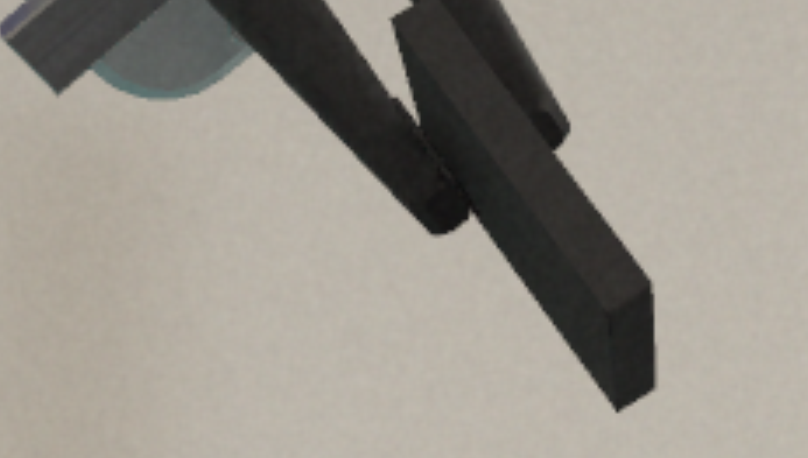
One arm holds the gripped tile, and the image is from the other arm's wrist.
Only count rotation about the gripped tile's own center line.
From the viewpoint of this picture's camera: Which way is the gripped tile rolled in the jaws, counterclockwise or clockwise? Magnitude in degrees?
Clockwise, 13°
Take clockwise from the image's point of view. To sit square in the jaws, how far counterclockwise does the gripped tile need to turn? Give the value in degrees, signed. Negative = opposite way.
13
